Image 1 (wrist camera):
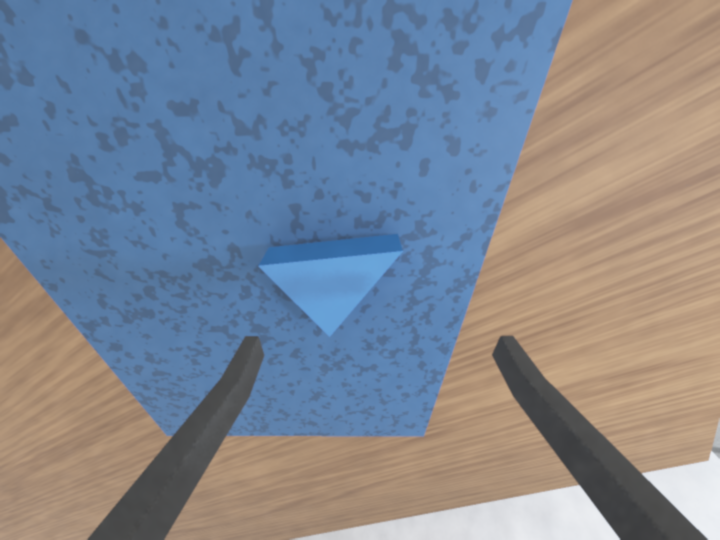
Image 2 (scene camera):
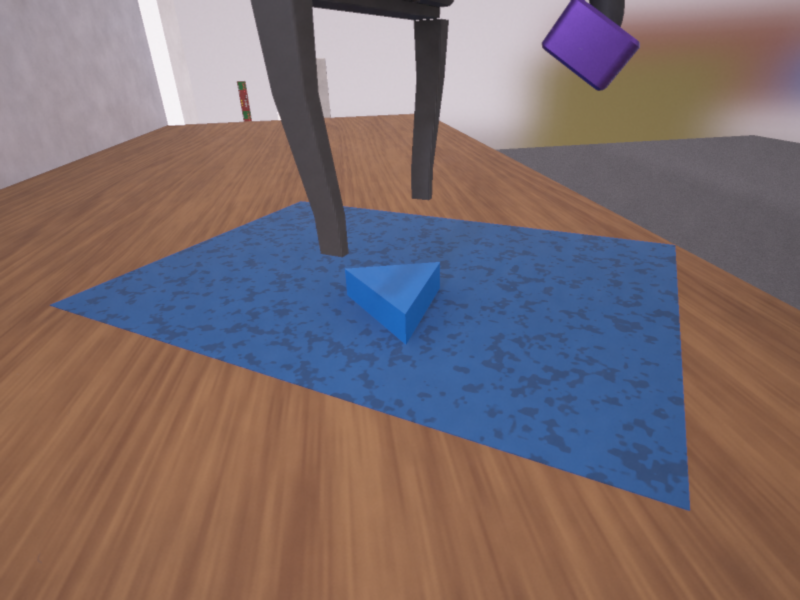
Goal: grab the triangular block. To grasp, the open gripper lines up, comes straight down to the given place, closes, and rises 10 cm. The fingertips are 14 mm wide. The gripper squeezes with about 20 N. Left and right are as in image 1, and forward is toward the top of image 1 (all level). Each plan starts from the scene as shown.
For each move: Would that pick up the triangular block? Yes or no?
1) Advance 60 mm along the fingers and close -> No
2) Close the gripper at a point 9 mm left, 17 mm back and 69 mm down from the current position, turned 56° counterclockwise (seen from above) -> Yes
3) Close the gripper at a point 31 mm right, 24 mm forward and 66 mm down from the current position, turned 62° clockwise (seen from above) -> No
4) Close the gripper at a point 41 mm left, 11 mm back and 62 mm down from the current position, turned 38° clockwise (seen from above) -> Yes
